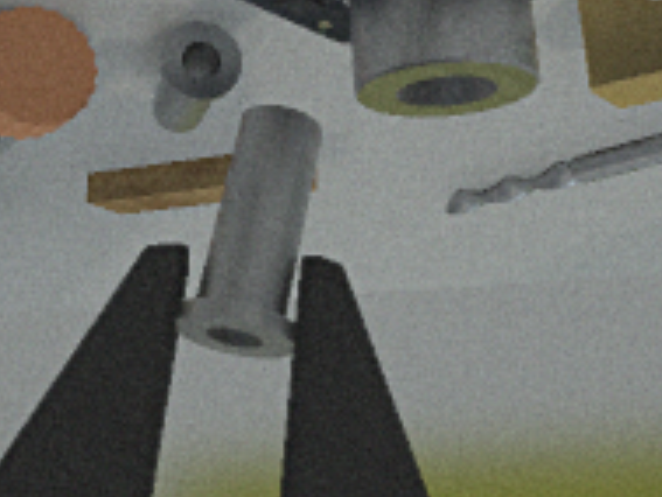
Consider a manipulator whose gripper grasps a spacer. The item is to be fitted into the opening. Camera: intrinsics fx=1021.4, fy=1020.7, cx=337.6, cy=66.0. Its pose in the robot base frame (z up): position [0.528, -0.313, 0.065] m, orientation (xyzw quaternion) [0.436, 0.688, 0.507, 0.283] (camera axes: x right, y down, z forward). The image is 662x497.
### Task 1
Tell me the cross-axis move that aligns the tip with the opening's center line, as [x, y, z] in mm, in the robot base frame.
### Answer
[-14.0, 15.4, 0.0]

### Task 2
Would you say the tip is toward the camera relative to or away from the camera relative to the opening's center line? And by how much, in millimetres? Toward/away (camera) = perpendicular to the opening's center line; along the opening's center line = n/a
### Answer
Away, 4.5 mm

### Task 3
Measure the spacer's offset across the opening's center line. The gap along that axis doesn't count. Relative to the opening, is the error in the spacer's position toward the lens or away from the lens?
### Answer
Away from the lens

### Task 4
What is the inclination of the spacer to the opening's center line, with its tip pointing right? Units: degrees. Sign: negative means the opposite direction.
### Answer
+12

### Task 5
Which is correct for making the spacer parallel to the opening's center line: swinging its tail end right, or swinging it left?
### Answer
Right

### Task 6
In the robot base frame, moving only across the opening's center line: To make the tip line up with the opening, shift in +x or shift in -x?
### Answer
-x

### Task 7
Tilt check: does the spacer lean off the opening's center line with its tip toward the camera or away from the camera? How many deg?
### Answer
Away, 13°

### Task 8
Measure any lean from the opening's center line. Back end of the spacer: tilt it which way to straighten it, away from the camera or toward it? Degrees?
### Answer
Away from the camera, 13°

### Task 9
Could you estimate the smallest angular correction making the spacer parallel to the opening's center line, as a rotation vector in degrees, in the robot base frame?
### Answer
[-17, 5, 0]

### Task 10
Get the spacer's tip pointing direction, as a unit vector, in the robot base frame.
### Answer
[0.09, 0.29, -0.95]

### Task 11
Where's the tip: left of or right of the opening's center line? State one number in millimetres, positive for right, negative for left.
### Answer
-20.3

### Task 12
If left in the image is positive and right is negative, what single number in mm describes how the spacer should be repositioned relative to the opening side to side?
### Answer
-20.3 mm

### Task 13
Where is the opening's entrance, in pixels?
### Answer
x=446, y=91

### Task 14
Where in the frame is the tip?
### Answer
x=282, y=126

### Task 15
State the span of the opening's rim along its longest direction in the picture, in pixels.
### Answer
102 px

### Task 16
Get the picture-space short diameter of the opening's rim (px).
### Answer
30 px

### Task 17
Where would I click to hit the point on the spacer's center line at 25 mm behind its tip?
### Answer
x=238, y=320

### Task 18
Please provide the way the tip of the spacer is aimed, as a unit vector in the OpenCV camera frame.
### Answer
[0.17, -0.84, 0.52]

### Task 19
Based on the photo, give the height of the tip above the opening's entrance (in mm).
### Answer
1.7 mm

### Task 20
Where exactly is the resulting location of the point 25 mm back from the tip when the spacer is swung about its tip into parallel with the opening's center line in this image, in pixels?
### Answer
x=289, y=333

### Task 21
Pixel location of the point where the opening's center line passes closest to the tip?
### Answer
x=448, y=105

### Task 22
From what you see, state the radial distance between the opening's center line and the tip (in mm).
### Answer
20.8 mm
